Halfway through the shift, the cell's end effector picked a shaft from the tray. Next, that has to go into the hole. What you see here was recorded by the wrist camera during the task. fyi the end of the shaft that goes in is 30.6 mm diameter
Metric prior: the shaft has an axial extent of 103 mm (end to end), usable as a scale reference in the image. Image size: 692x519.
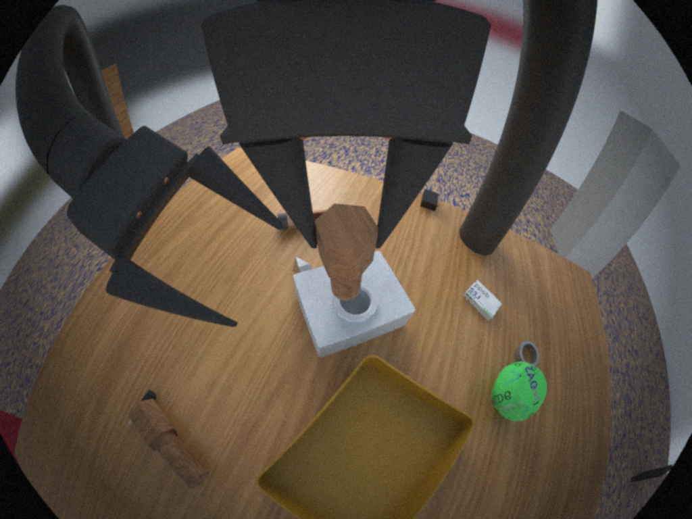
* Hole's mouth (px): (355, 299)
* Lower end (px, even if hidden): (345, 288)
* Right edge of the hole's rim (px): (370, 302)
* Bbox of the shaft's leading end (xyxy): [333, 276, 358, 299]
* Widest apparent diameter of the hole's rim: 31 px
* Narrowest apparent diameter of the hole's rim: 27 px
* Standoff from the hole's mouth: 10.9 mm
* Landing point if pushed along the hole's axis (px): (345, 293)
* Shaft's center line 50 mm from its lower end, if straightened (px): (350, 258)
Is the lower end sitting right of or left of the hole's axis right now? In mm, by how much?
Left, 12.5 mm
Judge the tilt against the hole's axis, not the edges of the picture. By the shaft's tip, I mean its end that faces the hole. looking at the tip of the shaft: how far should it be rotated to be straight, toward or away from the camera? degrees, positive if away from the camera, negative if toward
-7°
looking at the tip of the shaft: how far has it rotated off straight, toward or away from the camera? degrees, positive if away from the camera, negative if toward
+7°
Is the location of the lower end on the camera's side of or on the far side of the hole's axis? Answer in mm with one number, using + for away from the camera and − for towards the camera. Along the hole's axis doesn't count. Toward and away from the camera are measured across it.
5.6
